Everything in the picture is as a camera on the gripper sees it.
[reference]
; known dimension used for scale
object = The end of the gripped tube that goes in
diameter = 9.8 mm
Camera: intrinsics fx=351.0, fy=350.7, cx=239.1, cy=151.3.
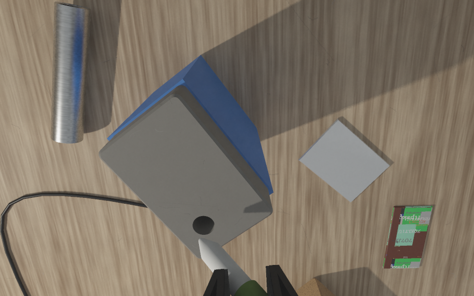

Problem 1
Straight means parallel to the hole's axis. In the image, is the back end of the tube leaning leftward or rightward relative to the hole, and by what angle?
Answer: Rightward, 35°
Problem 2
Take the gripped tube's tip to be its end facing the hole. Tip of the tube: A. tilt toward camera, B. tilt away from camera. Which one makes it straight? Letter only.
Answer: B
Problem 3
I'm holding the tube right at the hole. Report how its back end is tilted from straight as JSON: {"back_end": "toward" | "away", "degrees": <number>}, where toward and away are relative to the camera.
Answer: {"back_end": "away", "degrees": 4}
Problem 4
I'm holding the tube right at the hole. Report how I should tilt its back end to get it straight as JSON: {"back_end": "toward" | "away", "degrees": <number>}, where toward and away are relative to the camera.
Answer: {"back_end": "toward", "degrees": 4}
